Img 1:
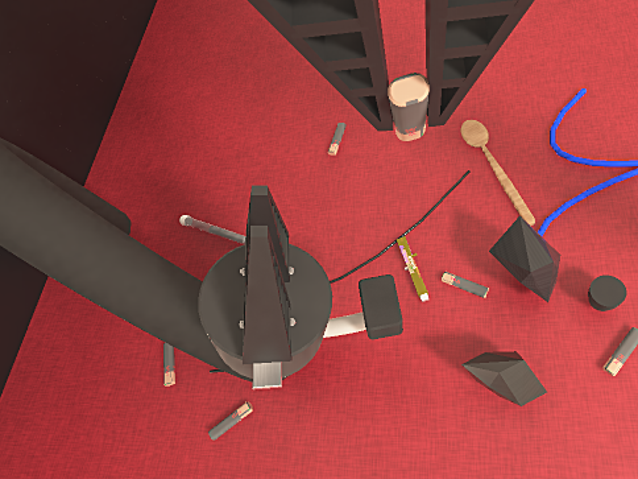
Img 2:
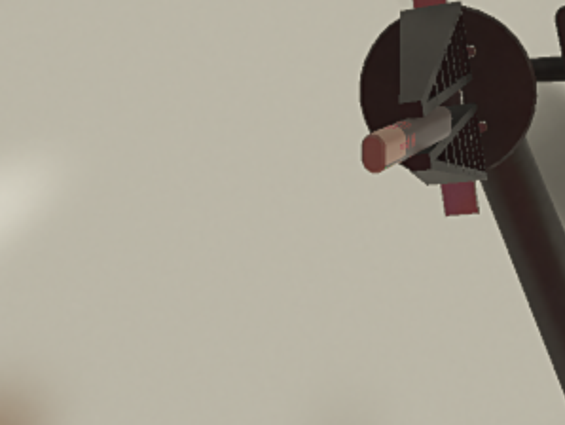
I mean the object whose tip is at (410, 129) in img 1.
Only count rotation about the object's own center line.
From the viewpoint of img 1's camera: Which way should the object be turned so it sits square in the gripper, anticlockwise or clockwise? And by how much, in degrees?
clockwise, 11°
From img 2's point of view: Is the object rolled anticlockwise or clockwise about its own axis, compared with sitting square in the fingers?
clockwise
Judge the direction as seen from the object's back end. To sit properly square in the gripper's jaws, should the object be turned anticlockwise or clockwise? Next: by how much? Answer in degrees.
clockwise, 11°
